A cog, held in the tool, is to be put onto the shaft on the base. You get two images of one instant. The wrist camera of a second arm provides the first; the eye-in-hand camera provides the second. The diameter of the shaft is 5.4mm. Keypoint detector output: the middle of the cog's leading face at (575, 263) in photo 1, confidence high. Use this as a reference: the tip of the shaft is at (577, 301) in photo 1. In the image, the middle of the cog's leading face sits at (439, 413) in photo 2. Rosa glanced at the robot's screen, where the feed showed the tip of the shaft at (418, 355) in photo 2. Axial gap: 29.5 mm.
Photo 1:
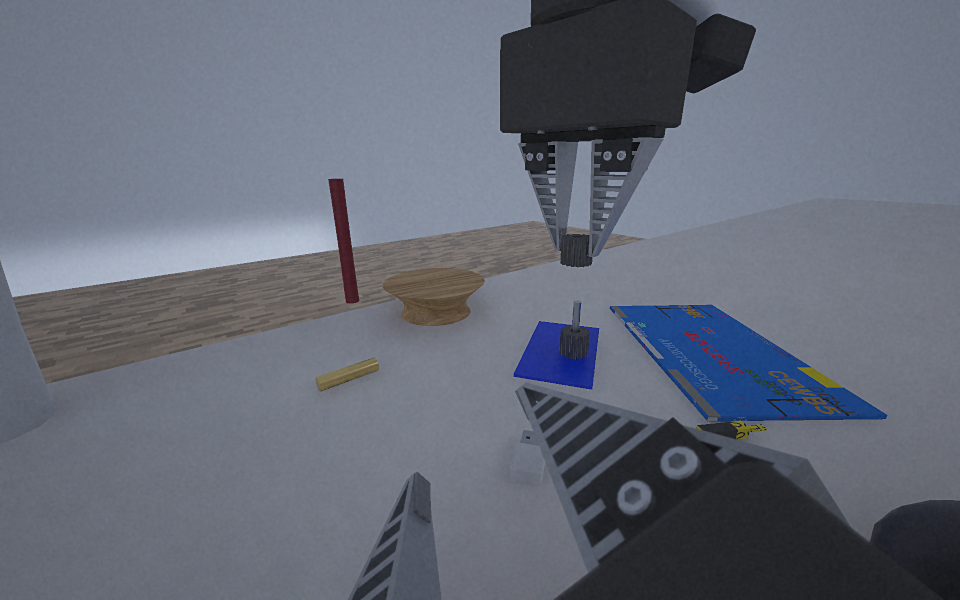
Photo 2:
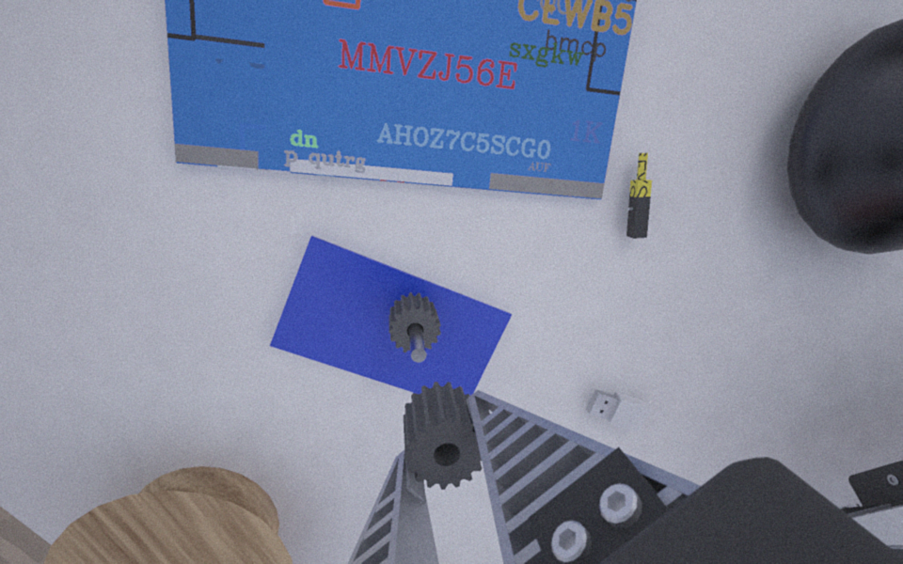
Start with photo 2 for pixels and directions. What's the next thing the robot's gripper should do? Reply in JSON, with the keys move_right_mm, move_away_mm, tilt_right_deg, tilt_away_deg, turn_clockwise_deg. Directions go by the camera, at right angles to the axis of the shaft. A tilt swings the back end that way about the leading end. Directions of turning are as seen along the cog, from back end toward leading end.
{"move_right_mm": -3.4, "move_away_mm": -5.2, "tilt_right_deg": 0, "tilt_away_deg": 0, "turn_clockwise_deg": 0}
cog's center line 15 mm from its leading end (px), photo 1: (577, 241)
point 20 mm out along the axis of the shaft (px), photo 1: (579, 274)
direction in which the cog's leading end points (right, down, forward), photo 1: [0.01, 0.94, 0.35]
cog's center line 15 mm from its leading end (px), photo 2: (445, 446)
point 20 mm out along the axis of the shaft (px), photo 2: (422, 383)
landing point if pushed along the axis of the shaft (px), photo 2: (430, 366)
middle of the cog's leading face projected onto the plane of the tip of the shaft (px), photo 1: (572, 304)
